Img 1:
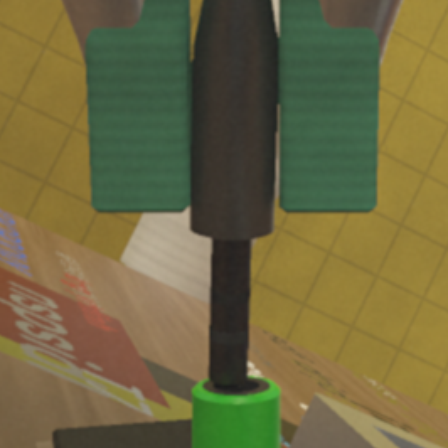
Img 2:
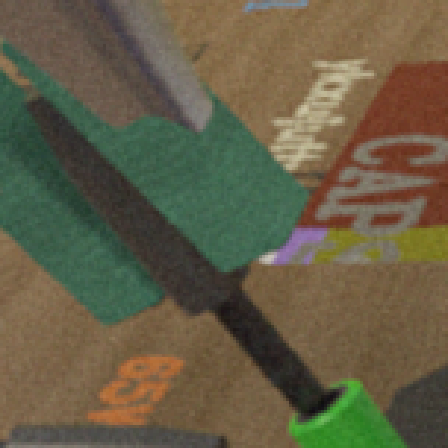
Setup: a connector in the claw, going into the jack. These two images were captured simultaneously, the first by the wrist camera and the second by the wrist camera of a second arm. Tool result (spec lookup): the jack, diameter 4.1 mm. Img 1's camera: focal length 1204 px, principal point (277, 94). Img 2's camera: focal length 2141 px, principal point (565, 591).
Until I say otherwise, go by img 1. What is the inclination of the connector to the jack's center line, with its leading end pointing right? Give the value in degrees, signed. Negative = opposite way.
-1
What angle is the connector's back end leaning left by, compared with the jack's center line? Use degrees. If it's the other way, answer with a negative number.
-1
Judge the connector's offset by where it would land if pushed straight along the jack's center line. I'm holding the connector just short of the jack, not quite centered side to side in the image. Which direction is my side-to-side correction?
Rightward.
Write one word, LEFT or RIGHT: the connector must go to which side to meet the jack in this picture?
RIGHT
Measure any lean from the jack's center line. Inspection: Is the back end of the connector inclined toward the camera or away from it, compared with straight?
The back end is inclined 6° toward the camera.
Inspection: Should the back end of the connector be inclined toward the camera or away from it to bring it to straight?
The back end should be inclined 6° away from the camera.
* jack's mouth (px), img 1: (236, 385)
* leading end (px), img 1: (227, 382)
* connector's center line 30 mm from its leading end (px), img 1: (236, 43)
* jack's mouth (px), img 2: (322, 404)
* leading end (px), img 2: (314, 404)
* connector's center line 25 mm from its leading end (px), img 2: (136, 193)
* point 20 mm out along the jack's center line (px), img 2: (190, 224)
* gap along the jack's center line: 0.3 mm
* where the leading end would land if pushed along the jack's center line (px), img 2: (315, 406)
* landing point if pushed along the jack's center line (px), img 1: (227, 386)
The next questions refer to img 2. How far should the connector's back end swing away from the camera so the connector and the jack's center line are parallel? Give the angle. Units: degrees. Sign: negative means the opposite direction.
6
